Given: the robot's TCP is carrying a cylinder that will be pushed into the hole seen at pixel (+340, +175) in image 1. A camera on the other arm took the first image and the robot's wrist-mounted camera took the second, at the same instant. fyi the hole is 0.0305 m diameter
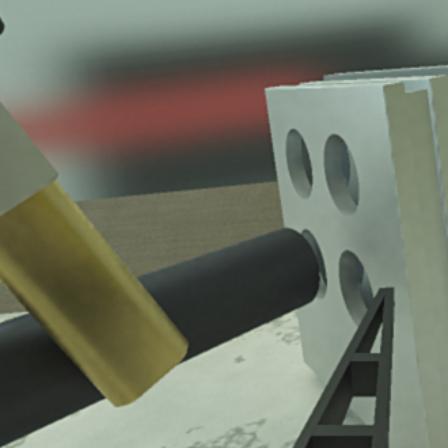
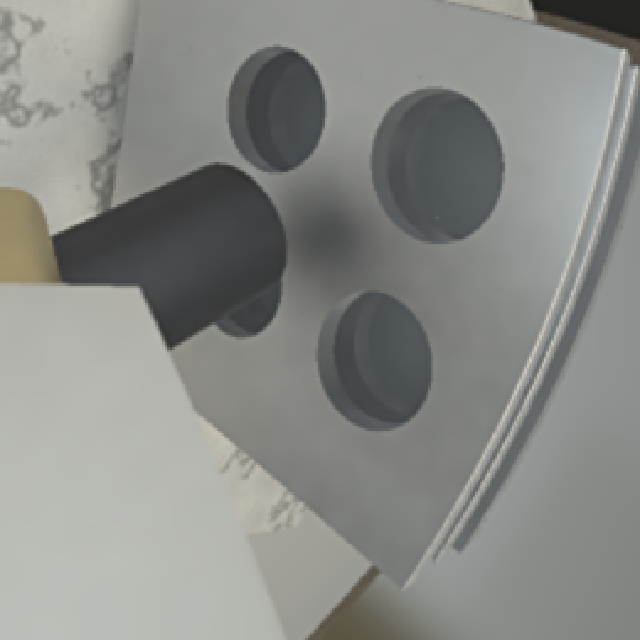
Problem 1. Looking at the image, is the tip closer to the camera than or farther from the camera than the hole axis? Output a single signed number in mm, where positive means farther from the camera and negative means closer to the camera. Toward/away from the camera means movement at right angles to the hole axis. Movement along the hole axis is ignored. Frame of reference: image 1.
26
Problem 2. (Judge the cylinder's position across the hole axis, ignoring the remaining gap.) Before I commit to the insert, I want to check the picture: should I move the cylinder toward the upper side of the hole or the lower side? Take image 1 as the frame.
Move it toward the upper side in the picture.
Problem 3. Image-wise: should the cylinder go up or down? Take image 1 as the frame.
Up
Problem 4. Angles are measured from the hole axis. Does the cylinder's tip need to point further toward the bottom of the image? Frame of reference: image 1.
Yes
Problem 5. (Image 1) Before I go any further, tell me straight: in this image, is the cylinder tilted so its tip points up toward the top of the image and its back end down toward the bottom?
Yes
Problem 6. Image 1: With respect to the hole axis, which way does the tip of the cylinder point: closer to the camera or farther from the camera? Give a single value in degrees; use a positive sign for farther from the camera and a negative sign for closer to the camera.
19
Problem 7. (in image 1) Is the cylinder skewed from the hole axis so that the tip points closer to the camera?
no
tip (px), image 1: (293, 266)
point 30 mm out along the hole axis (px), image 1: (259, 192)
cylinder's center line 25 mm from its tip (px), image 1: (237, 288)
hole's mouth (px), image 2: (371, 362)
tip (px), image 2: (235, 228)
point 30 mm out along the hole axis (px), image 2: (289, 391)
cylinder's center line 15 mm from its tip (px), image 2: (185, 255)
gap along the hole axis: 17 mm
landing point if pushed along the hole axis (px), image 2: (281, 226)
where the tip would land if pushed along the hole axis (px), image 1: (333, 255)
